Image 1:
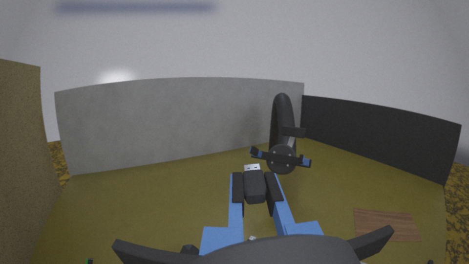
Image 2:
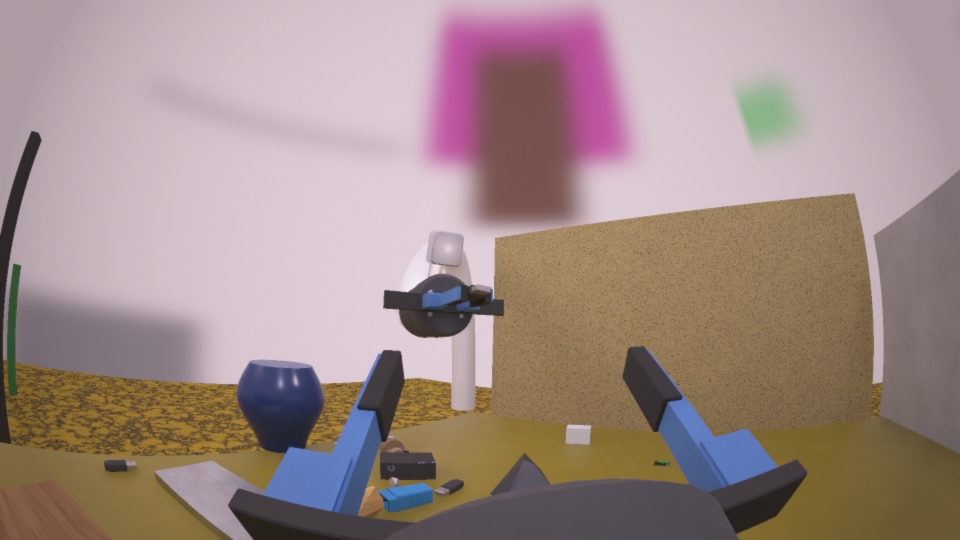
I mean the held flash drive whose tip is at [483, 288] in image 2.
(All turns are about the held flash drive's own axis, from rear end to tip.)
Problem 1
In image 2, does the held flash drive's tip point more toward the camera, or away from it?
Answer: toward

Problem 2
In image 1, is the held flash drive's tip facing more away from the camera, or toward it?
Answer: away
